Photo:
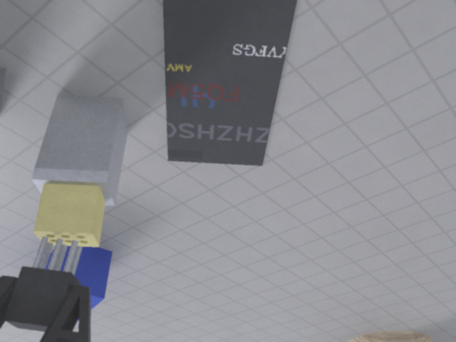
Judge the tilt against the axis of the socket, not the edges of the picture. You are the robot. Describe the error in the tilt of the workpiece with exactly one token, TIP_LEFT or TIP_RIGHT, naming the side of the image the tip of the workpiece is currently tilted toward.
TIP_RIGHT
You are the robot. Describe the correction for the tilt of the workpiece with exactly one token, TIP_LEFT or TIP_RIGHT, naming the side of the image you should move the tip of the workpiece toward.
TIP_LEFT
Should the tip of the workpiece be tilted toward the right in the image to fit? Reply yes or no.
no
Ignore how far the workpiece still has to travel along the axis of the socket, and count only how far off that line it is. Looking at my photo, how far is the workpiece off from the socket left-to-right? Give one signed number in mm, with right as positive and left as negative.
-1.4 mm
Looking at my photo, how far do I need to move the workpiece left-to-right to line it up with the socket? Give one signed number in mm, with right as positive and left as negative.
+1.4 mm
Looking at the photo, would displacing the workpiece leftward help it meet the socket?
No
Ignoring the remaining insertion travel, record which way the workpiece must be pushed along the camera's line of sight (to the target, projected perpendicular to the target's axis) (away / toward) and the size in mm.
Away, 4.8 mm
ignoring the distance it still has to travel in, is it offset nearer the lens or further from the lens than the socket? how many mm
nearer the lens, 4.8 mm
